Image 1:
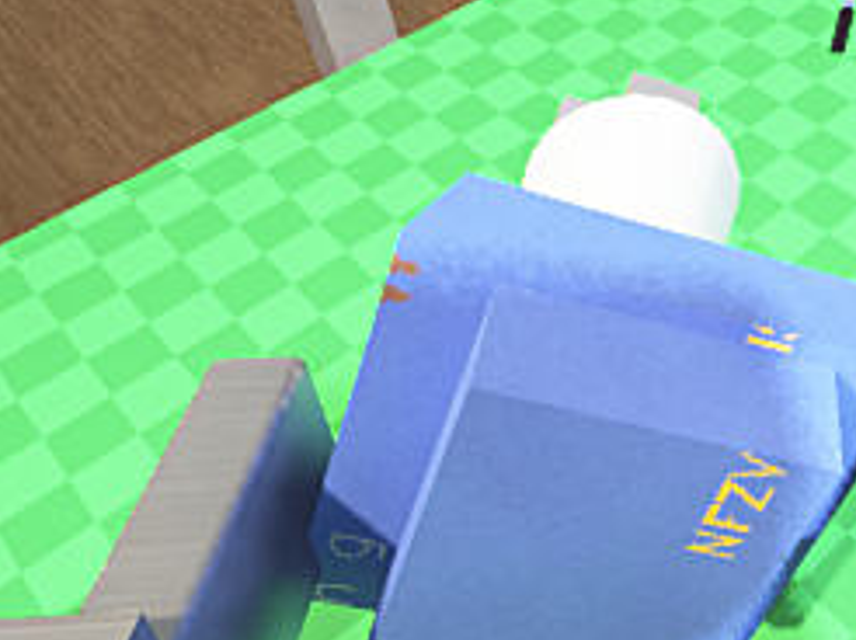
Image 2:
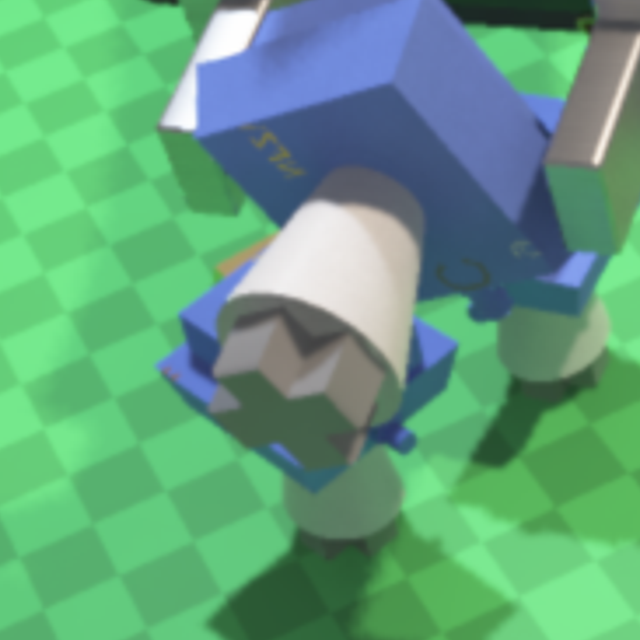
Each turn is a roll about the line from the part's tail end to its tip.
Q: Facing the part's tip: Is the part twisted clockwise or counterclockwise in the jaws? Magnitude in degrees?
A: 24° counterclockwise

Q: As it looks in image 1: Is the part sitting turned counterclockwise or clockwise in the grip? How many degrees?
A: 24° clockwise

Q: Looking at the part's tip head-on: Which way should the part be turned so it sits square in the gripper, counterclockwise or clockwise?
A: Clockwise
